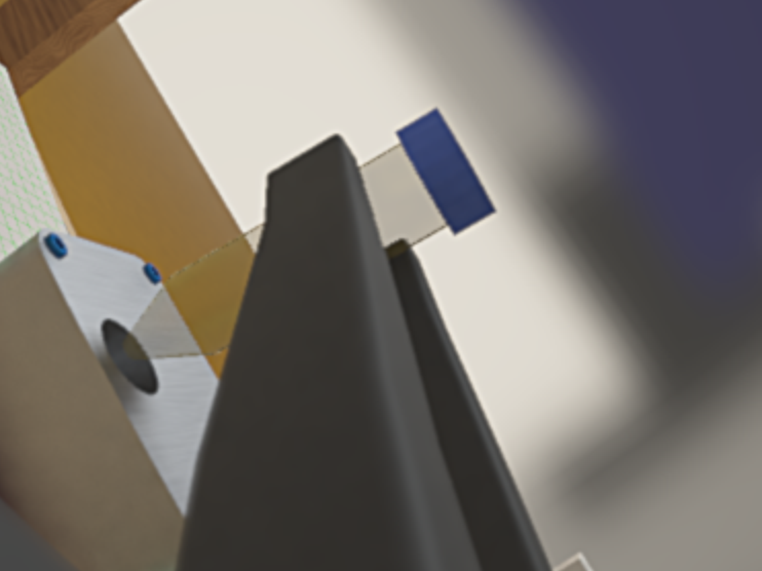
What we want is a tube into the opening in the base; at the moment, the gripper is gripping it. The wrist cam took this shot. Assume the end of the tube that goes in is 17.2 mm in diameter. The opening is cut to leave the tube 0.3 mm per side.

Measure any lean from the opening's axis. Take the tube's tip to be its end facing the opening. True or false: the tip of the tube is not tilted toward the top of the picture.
False
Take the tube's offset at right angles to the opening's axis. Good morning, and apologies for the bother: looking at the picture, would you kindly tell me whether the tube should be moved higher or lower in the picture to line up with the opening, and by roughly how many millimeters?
Lower, by 1.2 mm
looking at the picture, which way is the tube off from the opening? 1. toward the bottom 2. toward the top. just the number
2
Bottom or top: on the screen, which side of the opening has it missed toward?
top
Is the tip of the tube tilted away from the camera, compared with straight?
Yes
